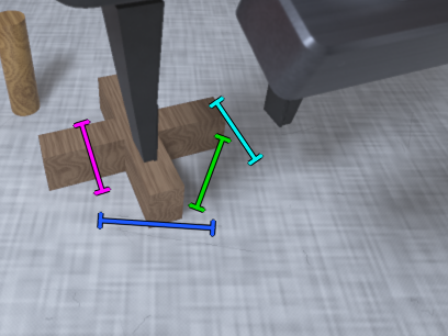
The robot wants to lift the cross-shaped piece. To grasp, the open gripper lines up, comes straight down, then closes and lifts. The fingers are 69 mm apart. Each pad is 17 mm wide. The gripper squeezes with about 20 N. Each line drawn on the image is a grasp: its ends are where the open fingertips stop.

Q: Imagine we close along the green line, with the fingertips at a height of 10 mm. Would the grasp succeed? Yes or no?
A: No
